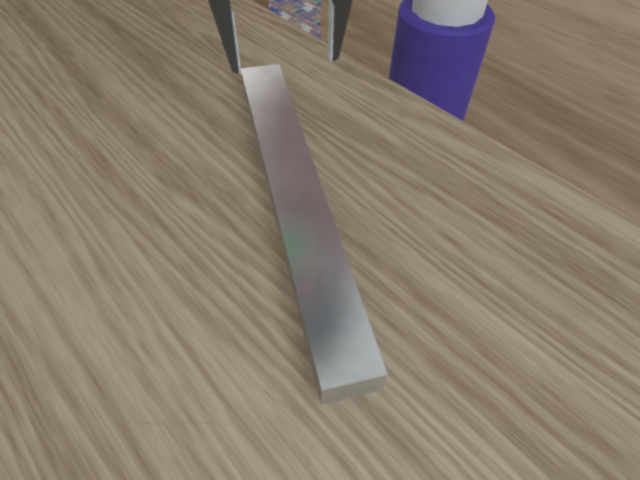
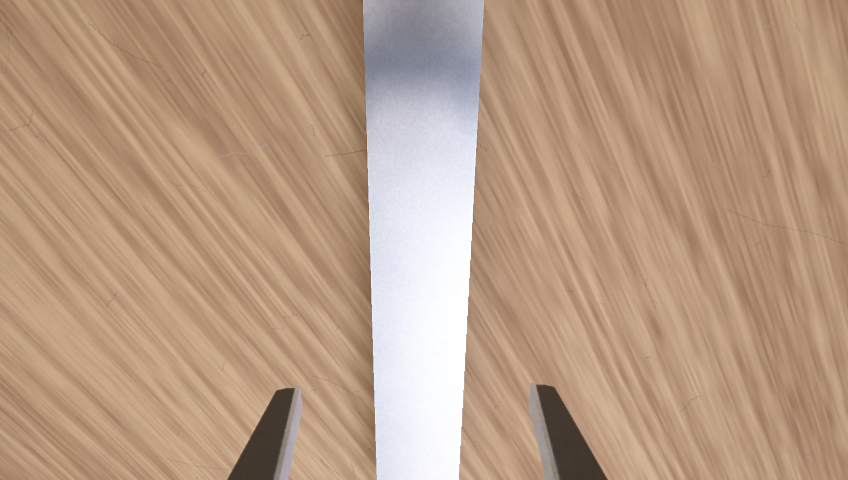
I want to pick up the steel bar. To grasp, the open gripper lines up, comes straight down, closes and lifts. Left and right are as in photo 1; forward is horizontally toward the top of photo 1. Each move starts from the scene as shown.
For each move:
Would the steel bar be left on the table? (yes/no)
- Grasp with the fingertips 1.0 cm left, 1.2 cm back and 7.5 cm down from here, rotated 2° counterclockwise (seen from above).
yes
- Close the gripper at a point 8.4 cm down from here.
no
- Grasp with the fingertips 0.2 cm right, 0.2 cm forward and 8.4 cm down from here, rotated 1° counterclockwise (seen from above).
no
